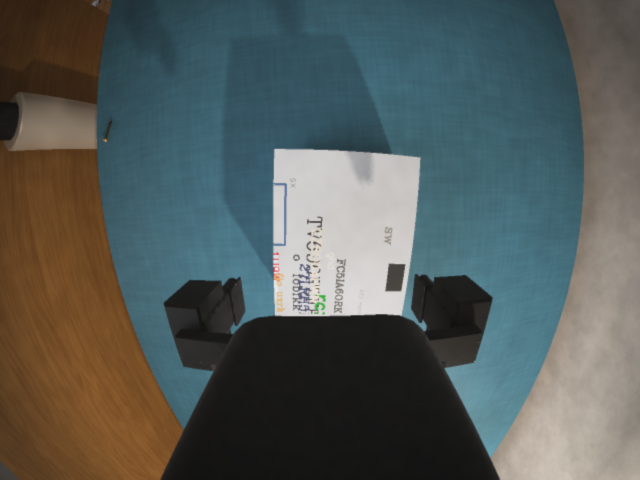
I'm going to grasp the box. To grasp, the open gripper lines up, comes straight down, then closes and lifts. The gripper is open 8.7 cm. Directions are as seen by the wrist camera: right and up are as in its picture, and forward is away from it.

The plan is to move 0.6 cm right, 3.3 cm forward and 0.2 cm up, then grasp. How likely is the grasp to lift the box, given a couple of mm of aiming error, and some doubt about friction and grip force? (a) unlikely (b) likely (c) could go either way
a

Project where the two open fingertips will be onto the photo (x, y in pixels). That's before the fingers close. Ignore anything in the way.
(266, 281) and (404, 278)

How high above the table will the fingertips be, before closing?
6.4 cm

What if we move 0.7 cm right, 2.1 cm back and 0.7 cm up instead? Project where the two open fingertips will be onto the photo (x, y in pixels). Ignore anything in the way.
(245, 289) and (443, 284)

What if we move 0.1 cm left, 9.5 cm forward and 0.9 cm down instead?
(273, 283) and (373, 281)

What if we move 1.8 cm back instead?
(232, 302) and (425, 298)

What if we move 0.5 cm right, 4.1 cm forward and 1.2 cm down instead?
(267, 300) and (398, 297)

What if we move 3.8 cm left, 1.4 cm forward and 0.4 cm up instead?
(190, 280) and (337, 281)

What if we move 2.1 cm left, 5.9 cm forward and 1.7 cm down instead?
(239, 299) and (356, 299)

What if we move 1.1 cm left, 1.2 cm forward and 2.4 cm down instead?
(233, 329) and (384, 329)

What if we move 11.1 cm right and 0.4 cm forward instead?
(447, 290) and (550, 278)
